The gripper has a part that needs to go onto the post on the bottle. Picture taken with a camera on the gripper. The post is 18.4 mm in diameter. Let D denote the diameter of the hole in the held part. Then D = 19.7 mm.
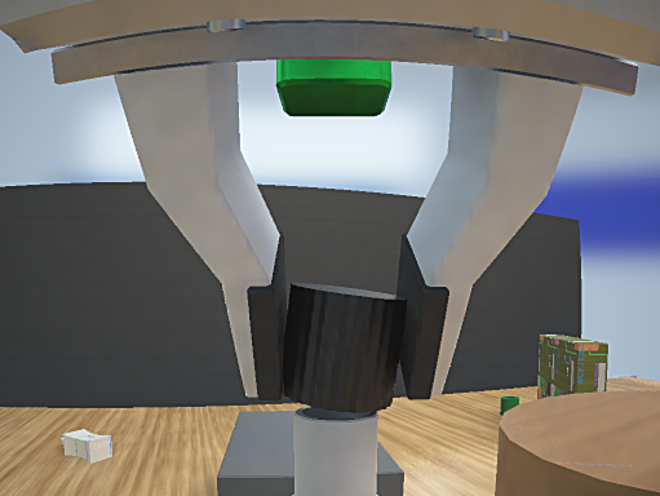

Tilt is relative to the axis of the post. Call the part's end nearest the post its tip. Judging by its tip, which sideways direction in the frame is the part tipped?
Left

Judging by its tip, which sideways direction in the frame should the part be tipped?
Right

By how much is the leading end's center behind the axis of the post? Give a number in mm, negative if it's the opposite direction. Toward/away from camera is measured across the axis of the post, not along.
1.7

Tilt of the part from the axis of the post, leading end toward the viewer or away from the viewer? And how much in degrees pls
6° away

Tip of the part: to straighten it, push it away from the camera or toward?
Toward

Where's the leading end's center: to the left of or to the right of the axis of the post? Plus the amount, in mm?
0.1 mm left
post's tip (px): [336, 411]
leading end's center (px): [335, 394]
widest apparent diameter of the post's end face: 84 px
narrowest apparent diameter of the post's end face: 17 px
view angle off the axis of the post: 78°
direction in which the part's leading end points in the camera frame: [-0.13, 0.98, 0.14]
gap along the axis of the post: 3.6 mm
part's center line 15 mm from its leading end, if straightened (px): [335, 326]
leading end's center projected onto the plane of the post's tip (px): [335, 410]
